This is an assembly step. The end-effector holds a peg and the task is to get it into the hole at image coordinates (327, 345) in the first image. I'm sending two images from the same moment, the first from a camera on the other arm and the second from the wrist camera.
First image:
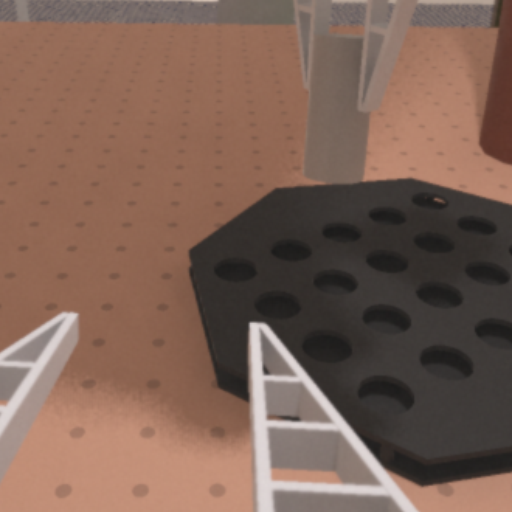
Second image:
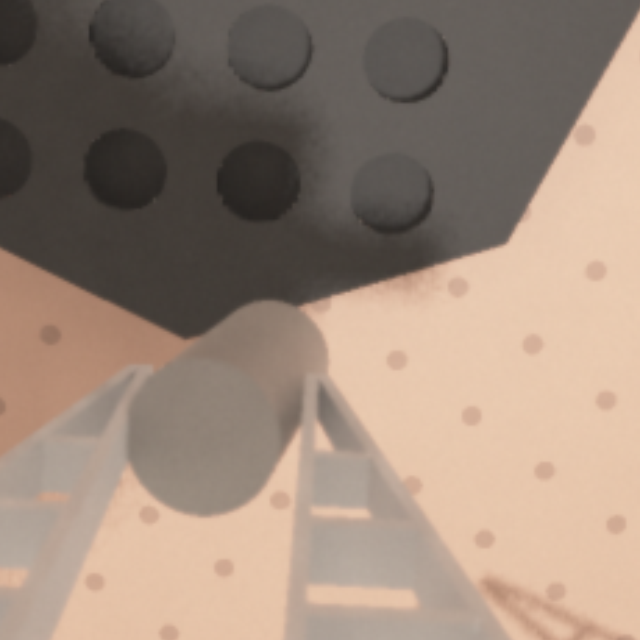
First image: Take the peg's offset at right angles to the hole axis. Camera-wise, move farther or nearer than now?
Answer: Farther
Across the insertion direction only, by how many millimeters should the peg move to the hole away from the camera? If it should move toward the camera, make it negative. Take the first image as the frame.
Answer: +18 mm
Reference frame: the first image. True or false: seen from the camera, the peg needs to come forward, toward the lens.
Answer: False
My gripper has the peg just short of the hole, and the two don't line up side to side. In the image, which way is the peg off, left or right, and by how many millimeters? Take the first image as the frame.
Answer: Left, 4 mm
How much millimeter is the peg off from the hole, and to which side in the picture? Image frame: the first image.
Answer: 4 mm to the left
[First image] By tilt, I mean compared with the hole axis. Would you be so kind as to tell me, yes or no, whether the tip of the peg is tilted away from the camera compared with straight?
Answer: No
